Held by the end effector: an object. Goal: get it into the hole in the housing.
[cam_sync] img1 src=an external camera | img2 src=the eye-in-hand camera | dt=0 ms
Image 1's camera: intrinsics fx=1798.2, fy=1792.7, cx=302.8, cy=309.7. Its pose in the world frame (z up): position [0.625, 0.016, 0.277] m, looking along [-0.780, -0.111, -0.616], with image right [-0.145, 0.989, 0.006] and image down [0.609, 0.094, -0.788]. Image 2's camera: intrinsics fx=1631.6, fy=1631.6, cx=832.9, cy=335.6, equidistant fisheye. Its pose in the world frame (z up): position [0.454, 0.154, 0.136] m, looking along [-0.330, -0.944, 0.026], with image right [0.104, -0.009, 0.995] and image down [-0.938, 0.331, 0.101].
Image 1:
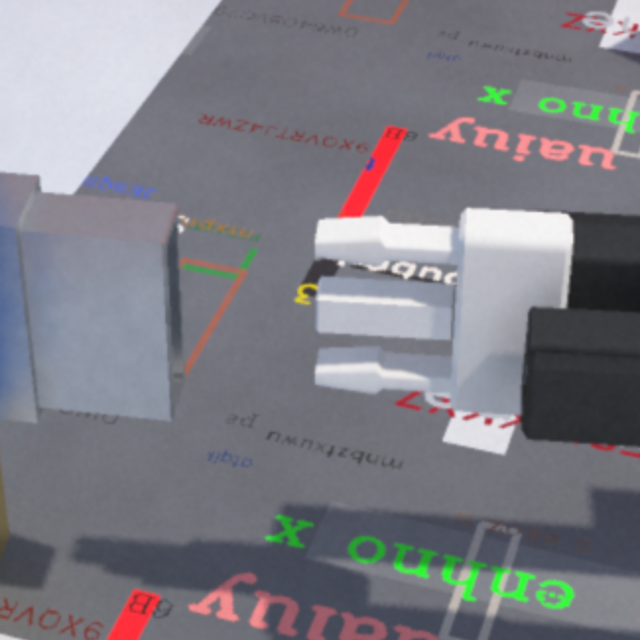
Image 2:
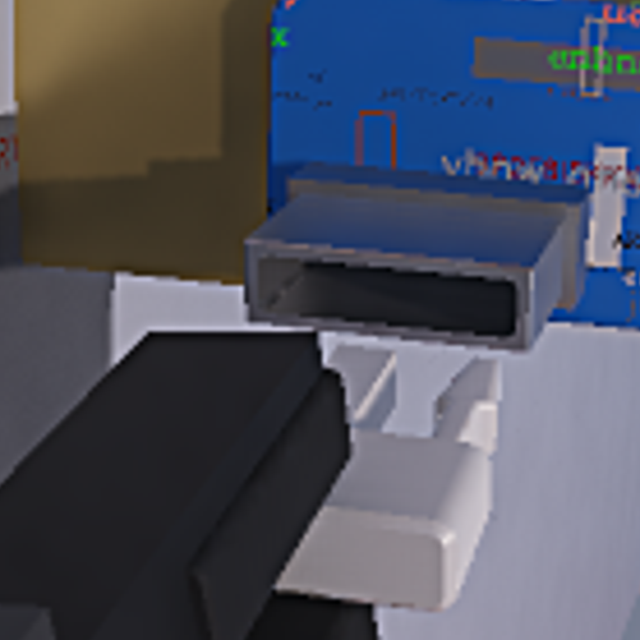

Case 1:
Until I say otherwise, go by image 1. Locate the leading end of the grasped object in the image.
(317, 304)

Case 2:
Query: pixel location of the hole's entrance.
(175, 315)

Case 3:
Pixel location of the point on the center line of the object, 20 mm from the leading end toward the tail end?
(434, 310)

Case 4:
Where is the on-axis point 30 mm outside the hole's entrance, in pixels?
(346, 331)

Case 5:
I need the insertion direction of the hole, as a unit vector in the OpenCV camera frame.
[-0.99, -0.09, 0.11]

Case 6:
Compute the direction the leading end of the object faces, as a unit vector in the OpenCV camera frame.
[-0.99, -0.06, 0.09]

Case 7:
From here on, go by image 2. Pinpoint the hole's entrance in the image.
(384, 296)

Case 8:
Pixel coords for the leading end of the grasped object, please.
(368, 372)

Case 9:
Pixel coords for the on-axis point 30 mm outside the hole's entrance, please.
(314, 379)

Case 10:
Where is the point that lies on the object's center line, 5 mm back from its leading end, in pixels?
(357, 390)

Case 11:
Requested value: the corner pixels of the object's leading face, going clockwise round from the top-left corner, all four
(242, 330), (500, 360), (497, 415), (243, 384)

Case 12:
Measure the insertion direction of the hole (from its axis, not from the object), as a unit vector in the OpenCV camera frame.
[0.01, -0.33, 0.94]

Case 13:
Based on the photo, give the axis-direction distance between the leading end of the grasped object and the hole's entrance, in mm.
24.7

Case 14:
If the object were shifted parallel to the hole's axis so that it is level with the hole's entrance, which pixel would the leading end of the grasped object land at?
(420, 305)

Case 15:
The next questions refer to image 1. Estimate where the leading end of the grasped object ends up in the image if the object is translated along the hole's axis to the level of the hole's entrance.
(175, 290)

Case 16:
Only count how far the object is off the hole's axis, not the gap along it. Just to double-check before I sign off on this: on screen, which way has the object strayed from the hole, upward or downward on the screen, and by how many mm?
Upward, 4.3 mm

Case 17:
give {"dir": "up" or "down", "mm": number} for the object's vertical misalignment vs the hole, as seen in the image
{"dir": "up", "mm": 4.3}

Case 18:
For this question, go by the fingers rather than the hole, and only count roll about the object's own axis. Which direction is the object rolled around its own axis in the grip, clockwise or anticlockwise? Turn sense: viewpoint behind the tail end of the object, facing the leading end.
Clockwise

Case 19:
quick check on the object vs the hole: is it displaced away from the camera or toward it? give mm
toward the camera, 2.5 mm

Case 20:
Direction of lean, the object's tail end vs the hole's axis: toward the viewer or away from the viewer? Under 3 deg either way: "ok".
ok

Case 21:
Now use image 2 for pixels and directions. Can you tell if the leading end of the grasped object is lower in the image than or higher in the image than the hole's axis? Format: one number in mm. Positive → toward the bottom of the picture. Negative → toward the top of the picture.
1.2

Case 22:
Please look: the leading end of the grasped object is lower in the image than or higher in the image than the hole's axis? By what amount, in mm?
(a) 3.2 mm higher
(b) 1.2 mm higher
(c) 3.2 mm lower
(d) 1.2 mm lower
d
